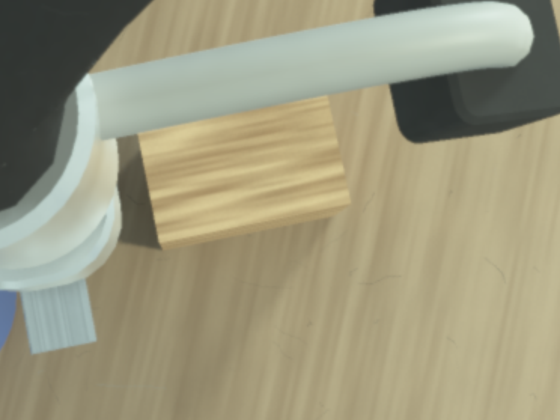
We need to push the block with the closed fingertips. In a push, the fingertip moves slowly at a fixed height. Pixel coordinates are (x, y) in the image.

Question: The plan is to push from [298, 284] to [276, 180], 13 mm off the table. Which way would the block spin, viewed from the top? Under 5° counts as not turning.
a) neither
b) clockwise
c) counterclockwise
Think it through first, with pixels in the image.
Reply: In the image, it goes mostly up.
The center of mass is at [240, 173]. Projected to the push's height, it's at [239, 177].
The push's line passes right of the center of mass.
Pushing up, right of the center of mass, turns it counterclockwise.
Answer: c
